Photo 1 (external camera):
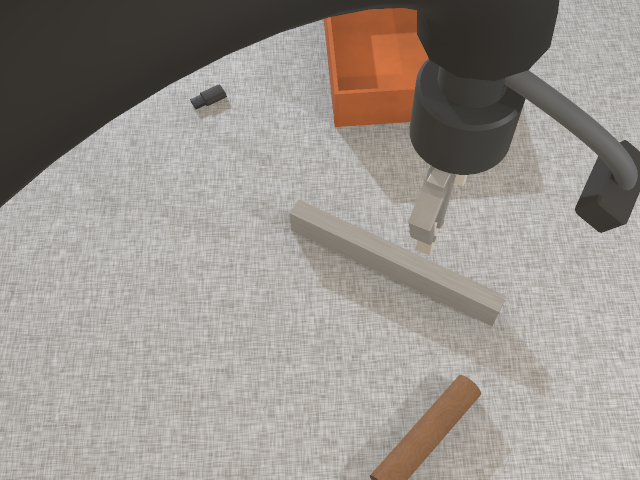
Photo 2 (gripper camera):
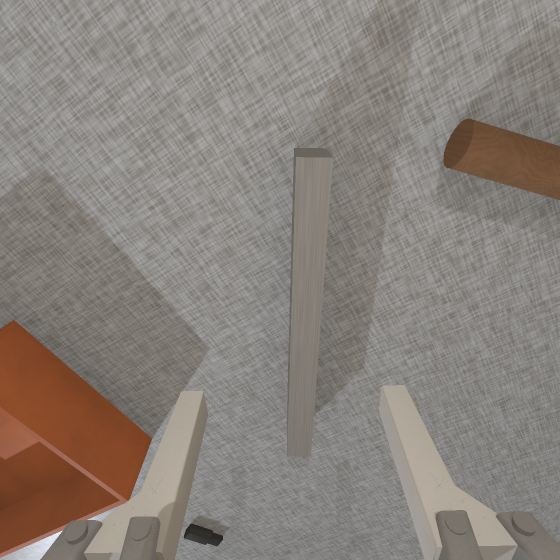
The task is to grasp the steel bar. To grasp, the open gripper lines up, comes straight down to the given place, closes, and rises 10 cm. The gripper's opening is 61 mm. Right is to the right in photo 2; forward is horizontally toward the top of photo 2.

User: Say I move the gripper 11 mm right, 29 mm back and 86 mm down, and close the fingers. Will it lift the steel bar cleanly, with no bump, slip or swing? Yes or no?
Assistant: Yes

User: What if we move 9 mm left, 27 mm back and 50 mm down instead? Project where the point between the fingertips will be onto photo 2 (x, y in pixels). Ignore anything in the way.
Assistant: (271, 365)

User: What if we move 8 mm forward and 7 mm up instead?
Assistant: (293, 398)

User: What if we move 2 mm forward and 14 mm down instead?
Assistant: (291, 371)

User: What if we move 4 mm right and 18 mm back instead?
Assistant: (302, 435)
